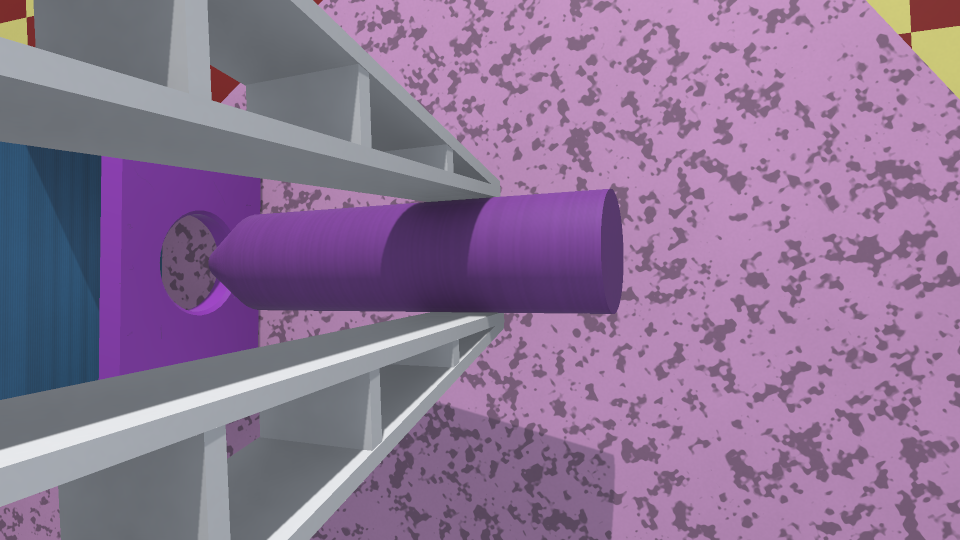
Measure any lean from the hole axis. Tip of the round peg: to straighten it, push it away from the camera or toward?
Toward

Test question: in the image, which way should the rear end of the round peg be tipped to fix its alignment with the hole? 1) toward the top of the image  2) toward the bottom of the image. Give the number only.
2

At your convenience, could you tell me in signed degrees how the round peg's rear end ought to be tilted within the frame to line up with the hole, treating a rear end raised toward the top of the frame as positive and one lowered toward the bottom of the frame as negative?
-2°

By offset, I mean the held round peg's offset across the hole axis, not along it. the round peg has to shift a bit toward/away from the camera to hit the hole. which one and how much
away, 1.7 mm

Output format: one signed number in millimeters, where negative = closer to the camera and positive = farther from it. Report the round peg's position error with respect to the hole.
-1.7
